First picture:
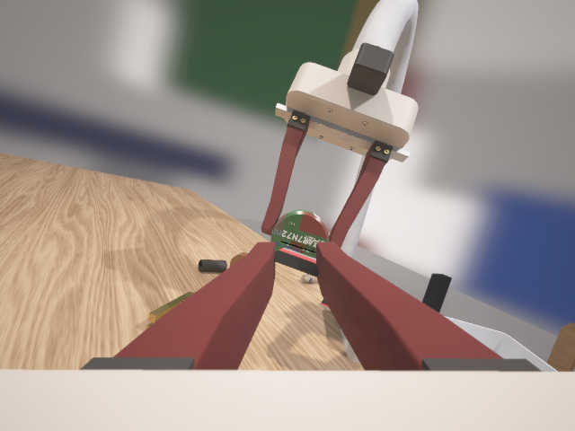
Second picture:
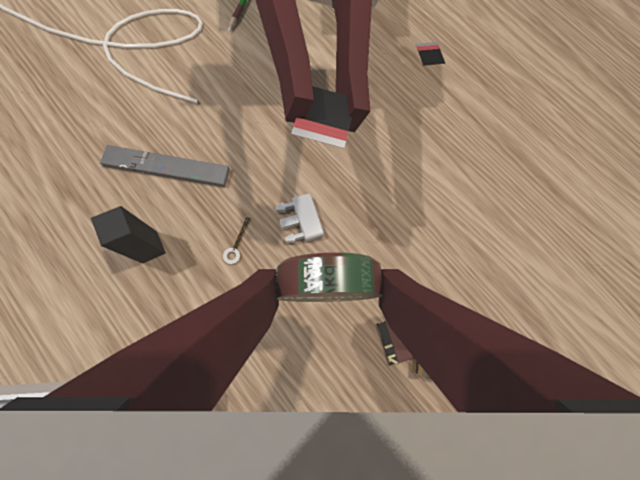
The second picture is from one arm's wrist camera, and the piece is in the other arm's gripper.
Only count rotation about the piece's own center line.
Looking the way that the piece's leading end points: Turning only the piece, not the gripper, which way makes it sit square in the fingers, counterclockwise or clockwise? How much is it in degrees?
counterclockwise, 16 degrees
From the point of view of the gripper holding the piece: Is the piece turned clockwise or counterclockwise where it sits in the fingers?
clockwise
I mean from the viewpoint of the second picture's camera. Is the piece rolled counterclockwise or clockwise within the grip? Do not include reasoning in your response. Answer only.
counterclockwise
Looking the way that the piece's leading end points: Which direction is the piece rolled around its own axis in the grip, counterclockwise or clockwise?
clockwise
